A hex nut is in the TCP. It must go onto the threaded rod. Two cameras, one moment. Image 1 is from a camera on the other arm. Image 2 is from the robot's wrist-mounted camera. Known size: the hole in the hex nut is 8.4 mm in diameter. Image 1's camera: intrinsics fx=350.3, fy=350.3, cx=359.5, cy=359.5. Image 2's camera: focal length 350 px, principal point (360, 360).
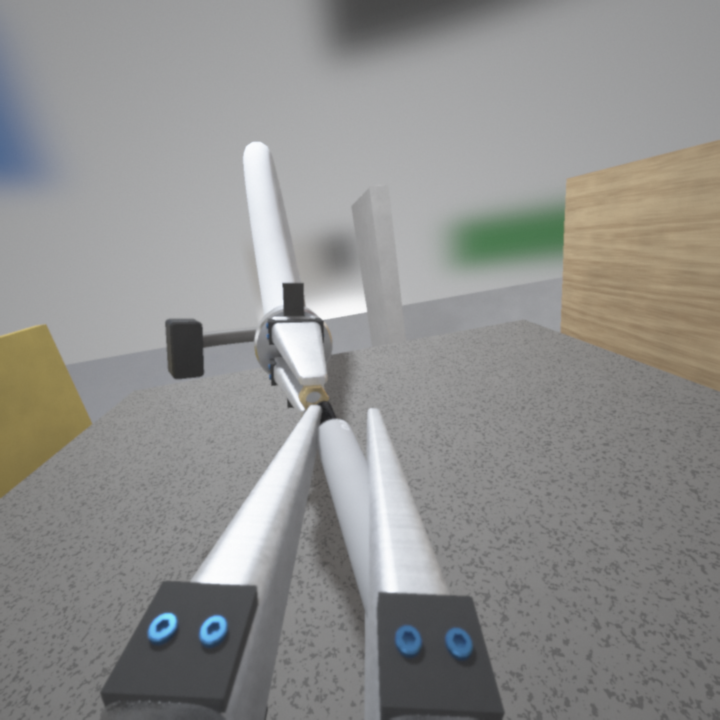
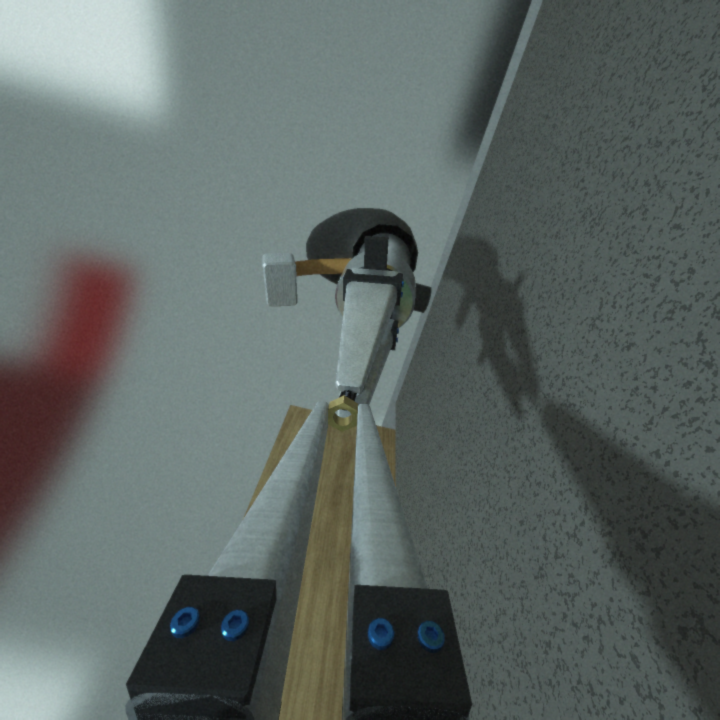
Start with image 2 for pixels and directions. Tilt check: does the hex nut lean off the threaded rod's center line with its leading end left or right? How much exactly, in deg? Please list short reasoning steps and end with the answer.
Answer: Leading end at (343, 409)
10 mm back along its center line: (342, 421)
If it were straight, that would be at (339, 420)
The difference has a component of 2.8 px right
At about 2.35 px/mm, that's 2.8 / 2.35 = 1.2 mm
Its rear end leans asin(1.2 / 10) = 7° that way, so its leading end points left
Answer: 7 degrees left
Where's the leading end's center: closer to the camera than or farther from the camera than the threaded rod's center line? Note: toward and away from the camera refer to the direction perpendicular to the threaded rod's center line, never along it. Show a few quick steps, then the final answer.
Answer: Image 2: leading end at (343, 409), threaded rod at (345, 403)
Image 1: leading end at (314, 399), threaded rod at (323, 407)
Let g be the gap along the axis, d the offset away from image 2's camera, and s the offset to the right in image 2
s ≈ 0.3 mm
In image 2 it looks 2.7 mm out along the axis: 0.49 g + 0.87 d = 2.7
In image 1 it looks -2.6 mm across the axis (right is positive): 1.0 d - 0.05 s = -2.6
Solving: g = 10.1 mm, d = -2.6 mm
Answer: Closer
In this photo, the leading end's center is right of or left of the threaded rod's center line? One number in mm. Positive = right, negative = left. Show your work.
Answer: Leading end at (343, 409), threaded rod at (345, 403)
Gap along the axis ≈ 10.2 mm
Pushed straight on, it lands at (347, 399)
Its miss has a component of 0.7 px right
Scale that way ≈ 2.08 px/mm
Offset = 0.7 / 2.08 = 0.3 mm
Answer: +0.3
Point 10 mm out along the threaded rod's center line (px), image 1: (319, 397)
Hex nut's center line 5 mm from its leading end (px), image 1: (312, 396)
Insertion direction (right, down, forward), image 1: [0.28, 0.37, -0.89]
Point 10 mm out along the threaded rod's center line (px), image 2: (341, 413)
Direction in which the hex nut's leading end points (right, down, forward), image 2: [0.02, -0.38, 0.92]
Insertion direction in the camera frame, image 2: [0.14, -0.35, 0.93]
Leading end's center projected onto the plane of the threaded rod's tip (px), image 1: (317, 410)
